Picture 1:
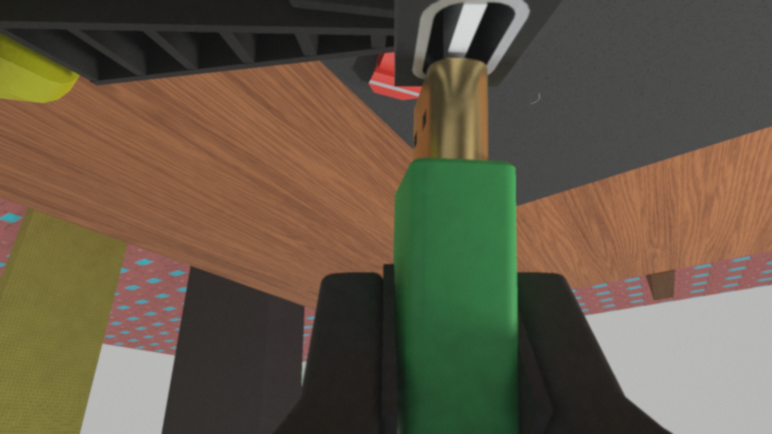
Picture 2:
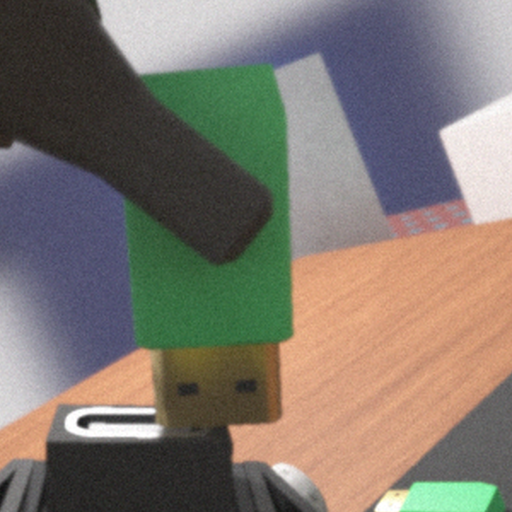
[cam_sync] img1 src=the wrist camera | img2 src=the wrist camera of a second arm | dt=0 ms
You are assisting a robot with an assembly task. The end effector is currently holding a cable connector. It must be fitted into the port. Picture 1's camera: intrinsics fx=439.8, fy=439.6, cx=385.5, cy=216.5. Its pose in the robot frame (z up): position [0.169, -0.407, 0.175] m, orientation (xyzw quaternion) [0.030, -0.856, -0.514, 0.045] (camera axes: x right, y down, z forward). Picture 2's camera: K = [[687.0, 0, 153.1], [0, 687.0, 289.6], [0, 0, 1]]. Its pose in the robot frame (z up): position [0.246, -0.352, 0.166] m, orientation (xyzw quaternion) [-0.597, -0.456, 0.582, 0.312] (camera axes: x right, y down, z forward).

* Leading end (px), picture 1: [446, 90]
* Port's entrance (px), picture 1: [462, 46]
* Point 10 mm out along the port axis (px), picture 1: [462, 141]
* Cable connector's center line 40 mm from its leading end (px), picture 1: [443, 416]
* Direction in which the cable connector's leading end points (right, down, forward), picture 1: [0.03, -0.99, 0.14]
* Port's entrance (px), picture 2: [139, 422]
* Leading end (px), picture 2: [218, 417]
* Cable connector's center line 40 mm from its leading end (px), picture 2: [201, 119]
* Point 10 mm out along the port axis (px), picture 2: [141, 352]
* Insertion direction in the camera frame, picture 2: [-0.02, 0.98, 0.18]
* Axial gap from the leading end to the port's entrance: 1 mm
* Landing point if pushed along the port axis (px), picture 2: [218, 423]
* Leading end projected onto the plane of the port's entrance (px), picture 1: [446, 83]

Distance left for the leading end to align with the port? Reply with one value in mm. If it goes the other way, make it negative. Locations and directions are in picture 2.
11

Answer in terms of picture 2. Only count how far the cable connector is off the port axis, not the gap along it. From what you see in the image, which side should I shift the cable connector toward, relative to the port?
The left

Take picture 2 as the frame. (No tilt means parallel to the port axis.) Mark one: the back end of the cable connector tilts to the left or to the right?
left

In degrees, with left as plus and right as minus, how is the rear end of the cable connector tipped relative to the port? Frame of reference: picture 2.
+5.2°

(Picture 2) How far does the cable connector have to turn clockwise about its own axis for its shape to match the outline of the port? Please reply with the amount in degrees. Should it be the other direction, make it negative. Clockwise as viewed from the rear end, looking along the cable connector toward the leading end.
-4.0

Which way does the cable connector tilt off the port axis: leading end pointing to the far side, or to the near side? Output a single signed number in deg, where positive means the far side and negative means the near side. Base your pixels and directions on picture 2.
1.9

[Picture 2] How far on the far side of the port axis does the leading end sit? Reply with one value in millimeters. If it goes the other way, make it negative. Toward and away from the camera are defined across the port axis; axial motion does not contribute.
1

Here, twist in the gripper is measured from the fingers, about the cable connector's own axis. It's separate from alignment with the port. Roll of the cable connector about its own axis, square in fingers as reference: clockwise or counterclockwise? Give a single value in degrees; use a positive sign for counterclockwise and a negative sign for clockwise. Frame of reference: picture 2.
-4.1

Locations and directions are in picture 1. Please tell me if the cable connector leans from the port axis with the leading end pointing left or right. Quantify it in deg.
Right, 0.8°
